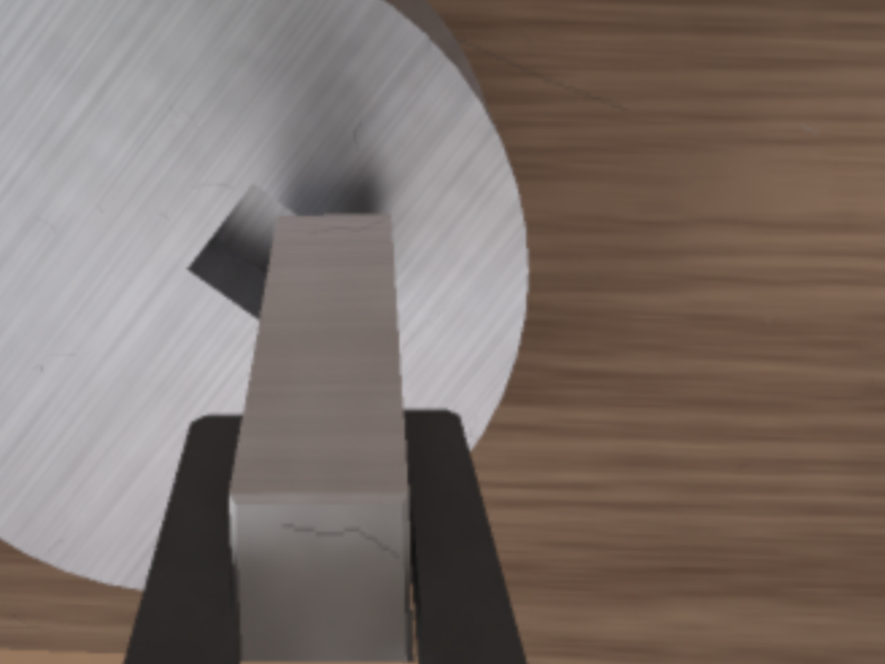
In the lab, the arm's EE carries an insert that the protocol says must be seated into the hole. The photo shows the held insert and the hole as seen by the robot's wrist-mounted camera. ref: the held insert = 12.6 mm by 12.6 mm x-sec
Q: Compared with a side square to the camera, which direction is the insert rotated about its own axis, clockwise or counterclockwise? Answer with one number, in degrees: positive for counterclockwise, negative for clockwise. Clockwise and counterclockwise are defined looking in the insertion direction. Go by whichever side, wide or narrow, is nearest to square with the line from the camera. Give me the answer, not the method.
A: +5
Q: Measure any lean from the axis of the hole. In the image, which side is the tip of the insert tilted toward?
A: Right
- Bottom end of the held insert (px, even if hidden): (336, 268)
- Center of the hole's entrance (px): (264, 258)
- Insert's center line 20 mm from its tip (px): (330, 382)
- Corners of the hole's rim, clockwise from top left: (252, 183), (342, 247), (276, 333), (186, 269)
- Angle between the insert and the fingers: 12 degrees
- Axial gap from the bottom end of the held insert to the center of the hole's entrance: 4 mm
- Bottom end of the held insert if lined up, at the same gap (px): (262, 277)
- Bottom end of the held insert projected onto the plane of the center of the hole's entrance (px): (336, 249)
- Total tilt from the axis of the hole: 2 degrees
